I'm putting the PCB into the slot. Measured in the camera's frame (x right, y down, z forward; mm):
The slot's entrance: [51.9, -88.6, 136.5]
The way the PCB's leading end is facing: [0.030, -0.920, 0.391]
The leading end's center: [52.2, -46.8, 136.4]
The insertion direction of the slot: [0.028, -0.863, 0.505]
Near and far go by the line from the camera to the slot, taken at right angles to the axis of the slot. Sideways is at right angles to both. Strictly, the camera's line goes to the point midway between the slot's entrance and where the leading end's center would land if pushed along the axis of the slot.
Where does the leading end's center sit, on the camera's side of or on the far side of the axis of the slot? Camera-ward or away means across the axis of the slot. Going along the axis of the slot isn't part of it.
Far side

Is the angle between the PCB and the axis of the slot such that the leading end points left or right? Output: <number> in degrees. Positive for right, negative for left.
4

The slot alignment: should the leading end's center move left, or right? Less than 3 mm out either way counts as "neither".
Right

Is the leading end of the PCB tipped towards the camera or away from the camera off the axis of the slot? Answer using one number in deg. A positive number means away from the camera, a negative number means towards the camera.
-6
